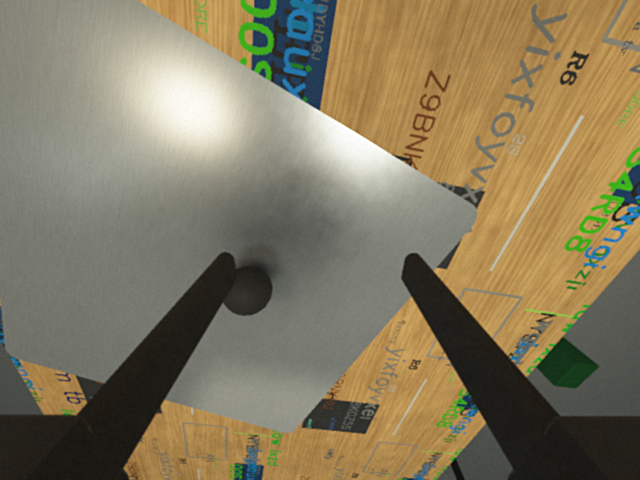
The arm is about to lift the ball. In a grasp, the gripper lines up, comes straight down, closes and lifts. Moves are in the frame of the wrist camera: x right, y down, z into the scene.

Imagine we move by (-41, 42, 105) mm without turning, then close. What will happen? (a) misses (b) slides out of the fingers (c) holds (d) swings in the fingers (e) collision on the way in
e

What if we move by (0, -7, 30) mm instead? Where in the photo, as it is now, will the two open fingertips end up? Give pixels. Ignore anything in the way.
(253, 250) and (385, 250)

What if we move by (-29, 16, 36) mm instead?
(214, 282) and (341, 283)

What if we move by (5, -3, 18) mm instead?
(255, 257) and (398, 258)

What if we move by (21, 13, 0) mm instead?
(275, 291) and (440, 292)
